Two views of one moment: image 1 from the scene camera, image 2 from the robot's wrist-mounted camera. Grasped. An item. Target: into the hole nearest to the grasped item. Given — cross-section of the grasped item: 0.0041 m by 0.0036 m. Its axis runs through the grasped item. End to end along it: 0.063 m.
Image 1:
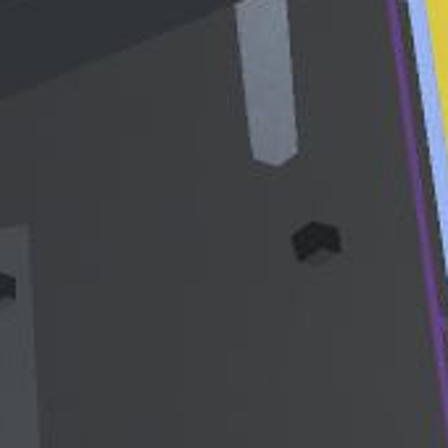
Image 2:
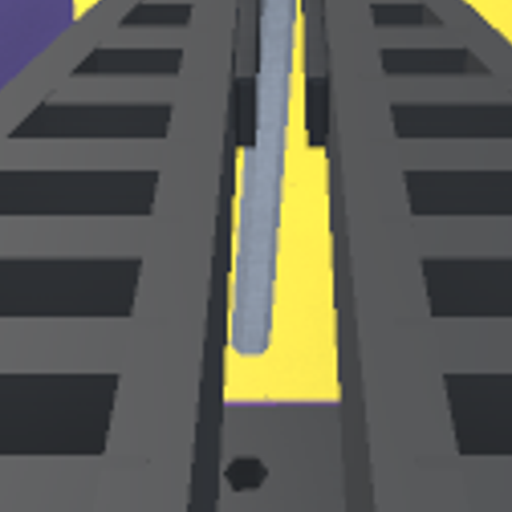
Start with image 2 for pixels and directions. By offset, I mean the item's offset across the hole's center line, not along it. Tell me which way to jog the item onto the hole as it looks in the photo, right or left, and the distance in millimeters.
Left, 0.7 millimeters

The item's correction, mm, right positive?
-0.7 mm

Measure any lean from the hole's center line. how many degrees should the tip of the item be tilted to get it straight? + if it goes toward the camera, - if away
-7°

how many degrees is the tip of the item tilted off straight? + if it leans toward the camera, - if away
+7°

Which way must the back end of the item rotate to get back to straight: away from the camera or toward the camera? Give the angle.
Toward the camera, 7°

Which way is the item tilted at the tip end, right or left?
Left

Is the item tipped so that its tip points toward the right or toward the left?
Its tip points toward the left.

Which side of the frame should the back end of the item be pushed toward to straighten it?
Left

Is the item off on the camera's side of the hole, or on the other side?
the camera's side
